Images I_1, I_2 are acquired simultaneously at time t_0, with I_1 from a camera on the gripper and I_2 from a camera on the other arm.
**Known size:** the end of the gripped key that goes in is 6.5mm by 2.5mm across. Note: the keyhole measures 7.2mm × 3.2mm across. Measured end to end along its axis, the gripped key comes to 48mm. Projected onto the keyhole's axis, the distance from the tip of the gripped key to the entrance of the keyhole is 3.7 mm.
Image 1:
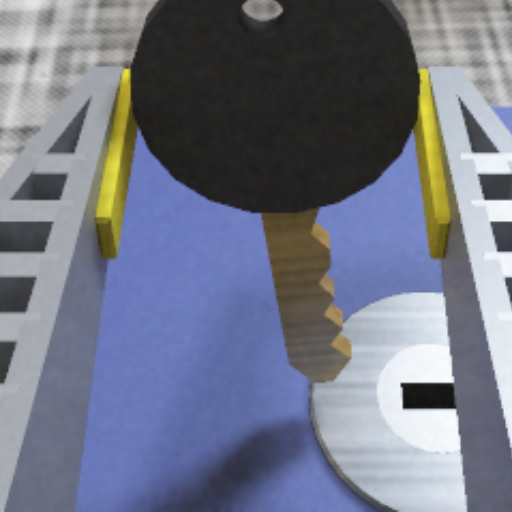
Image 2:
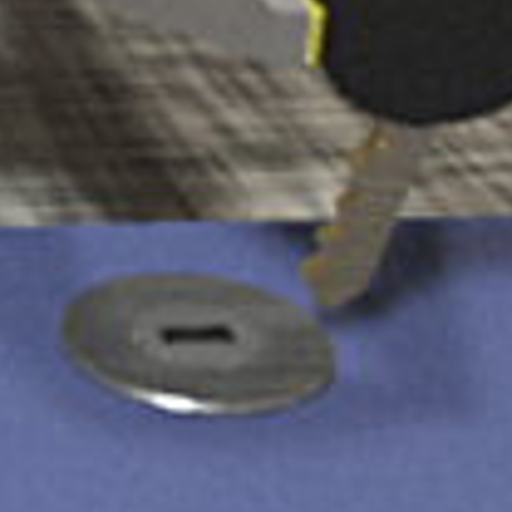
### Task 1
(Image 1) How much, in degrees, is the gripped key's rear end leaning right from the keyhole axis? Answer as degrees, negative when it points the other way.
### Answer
-10

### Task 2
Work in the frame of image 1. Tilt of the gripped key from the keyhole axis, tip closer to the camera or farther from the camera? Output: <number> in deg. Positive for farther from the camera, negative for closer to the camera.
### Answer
-11

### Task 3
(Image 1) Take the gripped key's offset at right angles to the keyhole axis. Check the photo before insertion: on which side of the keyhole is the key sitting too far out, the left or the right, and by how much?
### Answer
The left, 12 mm

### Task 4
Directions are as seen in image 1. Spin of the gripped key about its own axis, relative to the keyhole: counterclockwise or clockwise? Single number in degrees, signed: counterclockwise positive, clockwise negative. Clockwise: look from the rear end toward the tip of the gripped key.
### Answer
0
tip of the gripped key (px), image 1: [323, 373]
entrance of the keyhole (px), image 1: [435, 396]
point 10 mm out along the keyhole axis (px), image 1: [444, 342]
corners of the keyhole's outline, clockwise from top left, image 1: [400, 382], [467, 382], [471, 409], [403, 409]
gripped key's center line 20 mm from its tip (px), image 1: [298, 221]
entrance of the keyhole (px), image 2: [196, 334]
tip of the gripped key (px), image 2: [321, 299]
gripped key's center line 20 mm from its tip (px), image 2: [392, 135]
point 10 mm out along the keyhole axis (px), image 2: [207, 243]
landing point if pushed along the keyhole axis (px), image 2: [316, 332]
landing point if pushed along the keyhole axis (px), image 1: [323, 392]
